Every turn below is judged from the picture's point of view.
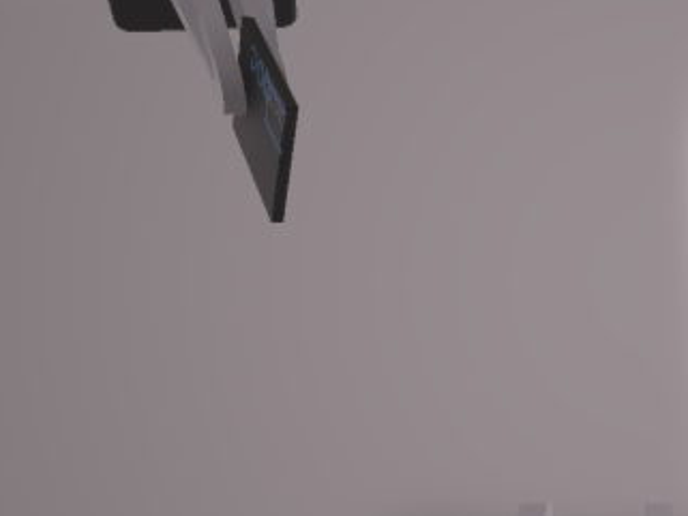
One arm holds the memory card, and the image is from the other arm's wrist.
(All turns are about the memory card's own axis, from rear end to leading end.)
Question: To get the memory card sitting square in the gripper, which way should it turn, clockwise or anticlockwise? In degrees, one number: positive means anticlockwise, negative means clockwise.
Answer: +9
